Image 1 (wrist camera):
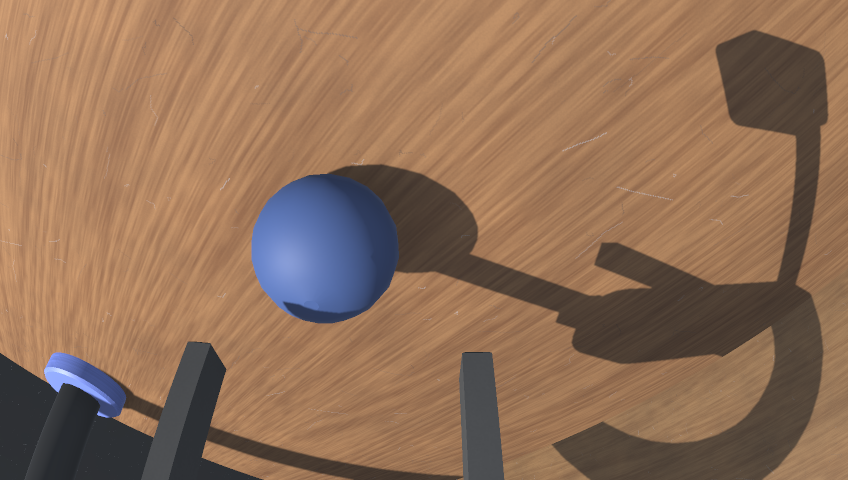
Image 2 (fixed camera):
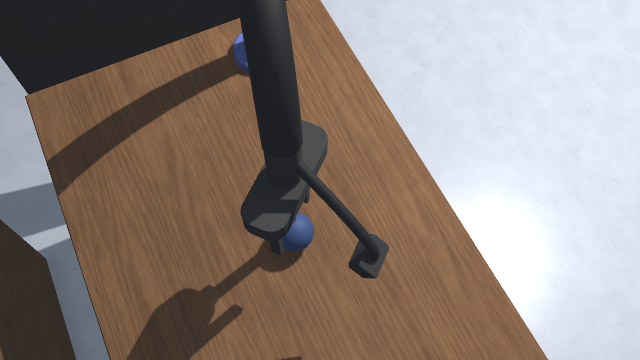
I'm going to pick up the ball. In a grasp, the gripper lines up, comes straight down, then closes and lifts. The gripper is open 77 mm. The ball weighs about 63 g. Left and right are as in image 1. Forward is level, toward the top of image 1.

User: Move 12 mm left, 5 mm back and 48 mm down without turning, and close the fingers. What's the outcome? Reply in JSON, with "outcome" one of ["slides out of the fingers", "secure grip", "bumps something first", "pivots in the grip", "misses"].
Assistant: {"outcome": "secure grip"}

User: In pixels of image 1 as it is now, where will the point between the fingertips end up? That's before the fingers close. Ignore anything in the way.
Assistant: (323, 264)

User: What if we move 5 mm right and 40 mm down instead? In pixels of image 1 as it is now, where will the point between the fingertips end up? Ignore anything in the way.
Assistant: (360, 270)

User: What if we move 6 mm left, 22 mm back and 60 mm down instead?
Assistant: (346, 270)

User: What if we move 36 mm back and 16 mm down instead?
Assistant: (353, 377)

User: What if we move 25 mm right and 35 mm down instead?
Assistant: (418, 279)
